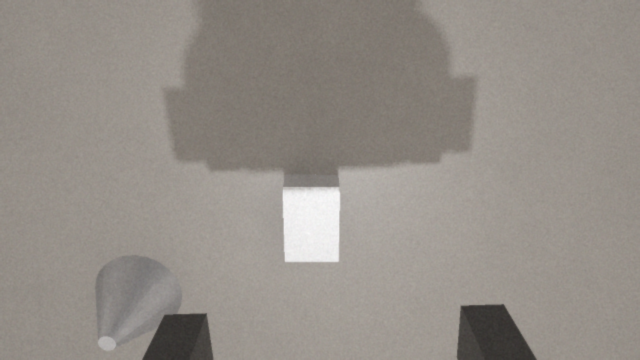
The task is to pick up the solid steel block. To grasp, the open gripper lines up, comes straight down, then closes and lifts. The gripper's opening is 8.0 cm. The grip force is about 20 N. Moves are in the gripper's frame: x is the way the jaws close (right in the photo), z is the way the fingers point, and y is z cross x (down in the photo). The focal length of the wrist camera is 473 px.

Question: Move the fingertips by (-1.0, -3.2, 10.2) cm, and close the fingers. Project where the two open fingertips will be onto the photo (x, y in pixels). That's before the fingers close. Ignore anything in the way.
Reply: (227, 151) and (386, 145)

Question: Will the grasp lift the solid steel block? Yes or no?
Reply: No

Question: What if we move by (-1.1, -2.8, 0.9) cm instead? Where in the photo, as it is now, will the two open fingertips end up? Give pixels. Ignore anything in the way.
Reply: (171, 249) and (420, 241)

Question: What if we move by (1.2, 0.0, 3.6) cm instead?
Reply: (261, 276) and (463, 269)
